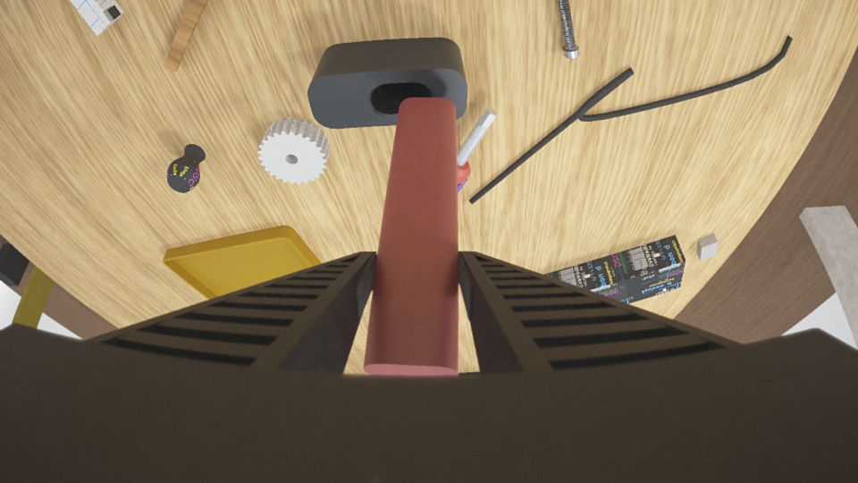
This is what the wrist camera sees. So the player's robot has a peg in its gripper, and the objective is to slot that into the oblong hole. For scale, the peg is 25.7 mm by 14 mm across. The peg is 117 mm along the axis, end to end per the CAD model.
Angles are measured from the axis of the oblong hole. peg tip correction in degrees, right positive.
-3

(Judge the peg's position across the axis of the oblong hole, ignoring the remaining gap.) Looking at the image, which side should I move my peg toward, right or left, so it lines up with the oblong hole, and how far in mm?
Left, 12.1 mm

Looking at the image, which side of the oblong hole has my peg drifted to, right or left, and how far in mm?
Right, 12.1 mm
